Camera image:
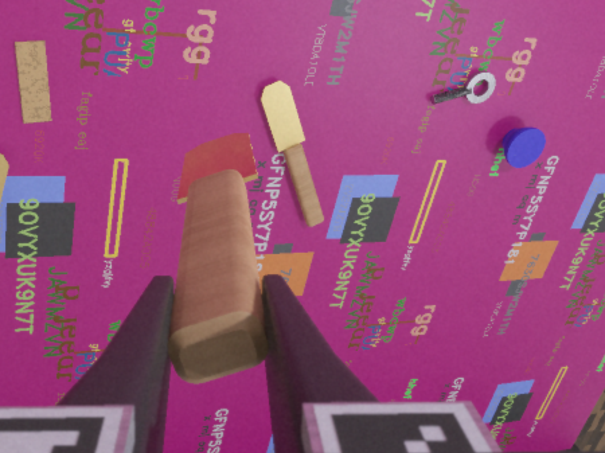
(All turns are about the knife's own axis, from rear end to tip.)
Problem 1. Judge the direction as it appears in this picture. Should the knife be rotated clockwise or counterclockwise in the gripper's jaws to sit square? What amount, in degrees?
19° clockwise
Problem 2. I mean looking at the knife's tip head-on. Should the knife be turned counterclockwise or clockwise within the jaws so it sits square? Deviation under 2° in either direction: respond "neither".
counterclockwise
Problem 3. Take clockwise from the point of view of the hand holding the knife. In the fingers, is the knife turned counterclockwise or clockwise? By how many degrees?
19° counterclockwise
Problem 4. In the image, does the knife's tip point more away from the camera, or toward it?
away
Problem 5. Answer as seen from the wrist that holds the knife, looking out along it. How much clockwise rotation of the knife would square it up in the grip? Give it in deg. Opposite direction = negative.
19
